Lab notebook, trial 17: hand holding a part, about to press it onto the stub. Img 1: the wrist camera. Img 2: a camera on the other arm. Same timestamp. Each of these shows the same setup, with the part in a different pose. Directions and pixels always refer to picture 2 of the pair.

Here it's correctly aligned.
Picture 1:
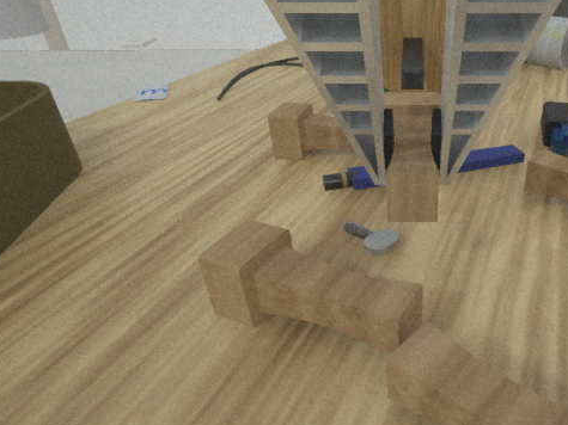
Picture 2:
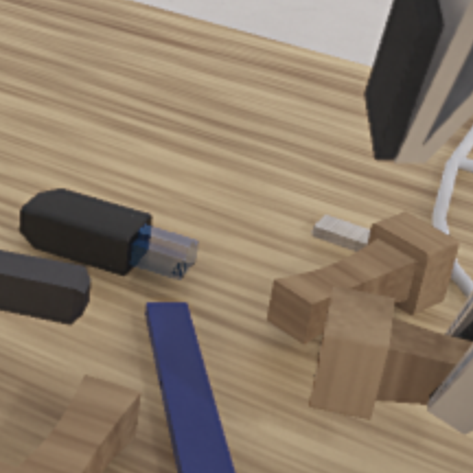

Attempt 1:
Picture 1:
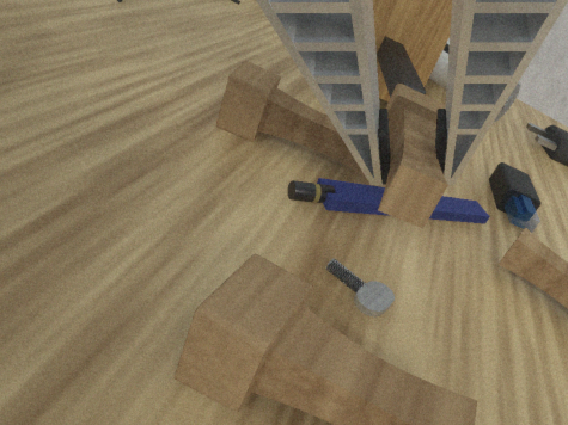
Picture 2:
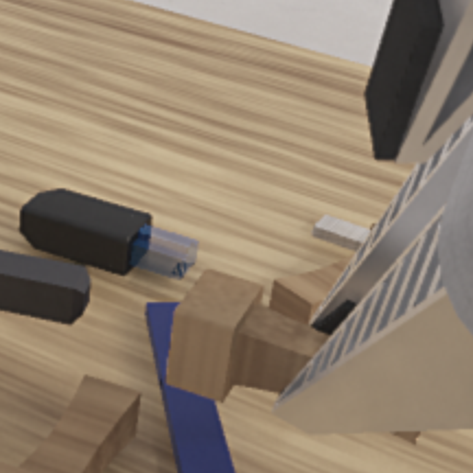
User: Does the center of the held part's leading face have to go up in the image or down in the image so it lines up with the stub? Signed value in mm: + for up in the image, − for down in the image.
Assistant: 1.5
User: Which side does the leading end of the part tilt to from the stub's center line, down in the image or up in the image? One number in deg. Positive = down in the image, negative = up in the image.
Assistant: -6
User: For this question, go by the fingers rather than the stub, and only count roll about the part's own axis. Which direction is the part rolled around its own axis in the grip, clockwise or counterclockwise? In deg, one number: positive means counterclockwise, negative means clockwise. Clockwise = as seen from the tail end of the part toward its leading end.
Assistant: -25
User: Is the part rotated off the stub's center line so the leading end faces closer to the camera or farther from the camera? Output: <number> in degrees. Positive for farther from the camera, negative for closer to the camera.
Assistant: 8
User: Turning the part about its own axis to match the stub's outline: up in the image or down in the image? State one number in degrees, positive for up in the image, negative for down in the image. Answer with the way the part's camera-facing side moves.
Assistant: 1
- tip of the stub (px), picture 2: (86, 297)
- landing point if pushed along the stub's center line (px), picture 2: (83, 304)
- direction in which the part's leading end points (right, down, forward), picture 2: [-0.90, -0.29, 0.33]
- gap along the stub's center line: 22.8 mm

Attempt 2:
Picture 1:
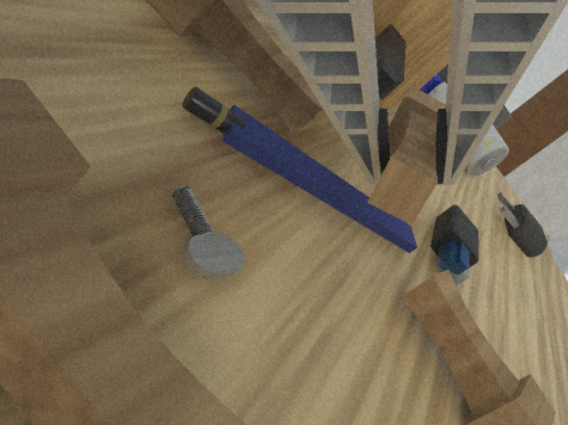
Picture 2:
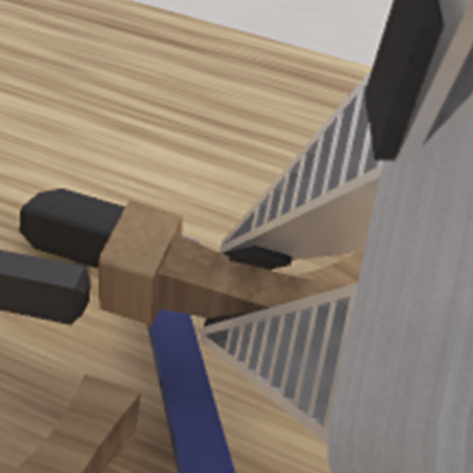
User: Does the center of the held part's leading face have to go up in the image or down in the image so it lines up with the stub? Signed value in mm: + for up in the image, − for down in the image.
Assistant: -10.7
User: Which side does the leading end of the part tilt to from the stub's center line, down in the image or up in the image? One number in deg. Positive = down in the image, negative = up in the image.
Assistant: -6
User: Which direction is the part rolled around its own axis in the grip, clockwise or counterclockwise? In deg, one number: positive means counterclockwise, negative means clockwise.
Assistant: -27
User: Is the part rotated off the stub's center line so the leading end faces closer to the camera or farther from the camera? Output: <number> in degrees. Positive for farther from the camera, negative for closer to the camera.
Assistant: 4
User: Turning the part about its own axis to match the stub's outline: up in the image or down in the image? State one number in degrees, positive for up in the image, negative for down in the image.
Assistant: 22
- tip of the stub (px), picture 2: (86, 297)
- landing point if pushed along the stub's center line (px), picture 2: (108, 253)
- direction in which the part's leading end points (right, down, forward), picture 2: [-0.92, -0.30, 0.26]
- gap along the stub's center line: 1.4 mm

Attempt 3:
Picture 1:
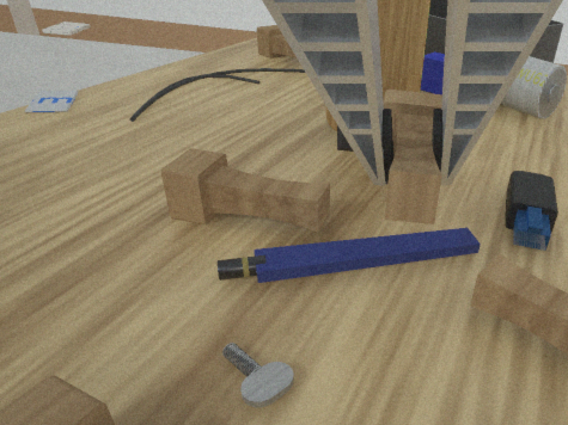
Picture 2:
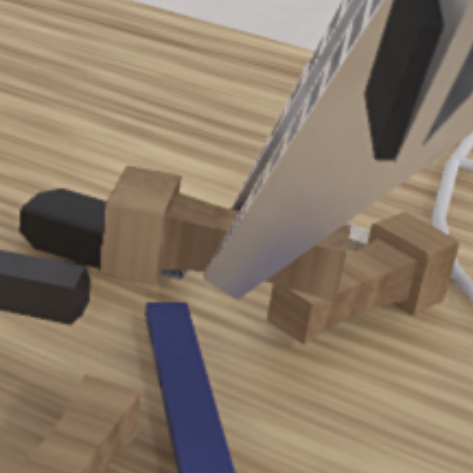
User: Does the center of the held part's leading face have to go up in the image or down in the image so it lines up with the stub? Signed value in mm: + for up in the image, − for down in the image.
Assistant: -18.2
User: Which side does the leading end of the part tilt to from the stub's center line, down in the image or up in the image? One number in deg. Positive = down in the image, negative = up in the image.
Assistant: 0
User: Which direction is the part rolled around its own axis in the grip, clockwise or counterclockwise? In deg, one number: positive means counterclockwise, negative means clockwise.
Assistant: -6
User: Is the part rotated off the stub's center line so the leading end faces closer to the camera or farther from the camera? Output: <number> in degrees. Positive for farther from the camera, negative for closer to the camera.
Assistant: 0
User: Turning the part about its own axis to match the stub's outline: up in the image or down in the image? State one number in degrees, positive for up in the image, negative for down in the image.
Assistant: 0
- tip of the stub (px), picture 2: (86, 297)
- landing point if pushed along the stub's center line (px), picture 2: (112, 219)
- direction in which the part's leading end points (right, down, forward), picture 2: [-0.96, -0.20, 0.20]
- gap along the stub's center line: 0.1 mm
